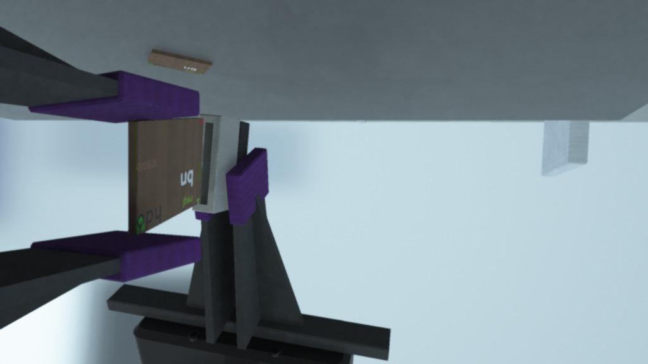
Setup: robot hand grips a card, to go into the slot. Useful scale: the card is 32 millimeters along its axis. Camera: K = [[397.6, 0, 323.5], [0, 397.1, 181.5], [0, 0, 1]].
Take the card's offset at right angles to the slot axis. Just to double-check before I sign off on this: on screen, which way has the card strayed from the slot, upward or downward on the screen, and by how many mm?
Upward, 1 mm

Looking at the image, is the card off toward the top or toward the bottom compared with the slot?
It's off toward the top of the image.

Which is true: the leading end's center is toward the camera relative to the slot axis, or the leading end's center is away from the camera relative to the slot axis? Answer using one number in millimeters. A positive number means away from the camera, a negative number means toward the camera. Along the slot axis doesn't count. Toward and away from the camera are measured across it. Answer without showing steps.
-1

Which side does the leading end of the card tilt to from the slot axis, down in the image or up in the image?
up

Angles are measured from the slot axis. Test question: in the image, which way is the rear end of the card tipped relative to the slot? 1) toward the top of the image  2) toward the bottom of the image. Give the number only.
2

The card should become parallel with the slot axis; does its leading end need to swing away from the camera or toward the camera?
toward

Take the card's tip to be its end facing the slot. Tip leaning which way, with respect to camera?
Away from the camera.

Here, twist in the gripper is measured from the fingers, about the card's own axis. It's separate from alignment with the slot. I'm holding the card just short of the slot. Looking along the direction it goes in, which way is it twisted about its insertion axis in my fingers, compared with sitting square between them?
Clockwise

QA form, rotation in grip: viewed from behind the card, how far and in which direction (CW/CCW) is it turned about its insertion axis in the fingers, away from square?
6.8° CW

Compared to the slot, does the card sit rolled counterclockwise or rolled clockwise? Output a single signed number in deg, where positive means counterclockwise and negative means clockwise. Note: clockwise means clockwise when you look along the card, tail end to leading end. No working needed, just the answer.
-1.1

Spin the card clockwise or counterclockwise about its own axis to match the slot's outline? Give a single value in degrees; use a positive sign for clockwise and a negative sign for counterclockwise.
-1.1
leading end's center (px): [198, 160]
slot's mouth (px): [206, 163]
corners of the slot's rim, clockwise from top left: [205, 122], [213, 122], [207, 205], [199, 204]
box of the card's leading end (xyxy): [193, 117, 203, 202]
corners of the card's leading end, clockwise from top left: [196, 117], [203, 118], [200, 202], [193, 201]
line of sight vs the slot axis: 27.1°
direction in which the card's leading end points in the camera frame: [0.11, -0.18, 0.98]
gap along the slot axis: 6 mm
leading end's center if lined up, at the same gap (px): [196, 163]
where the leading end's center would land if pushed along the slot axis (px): [208, 160]
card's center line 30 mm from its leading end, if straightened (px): [127, 159]
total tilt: 8.6°
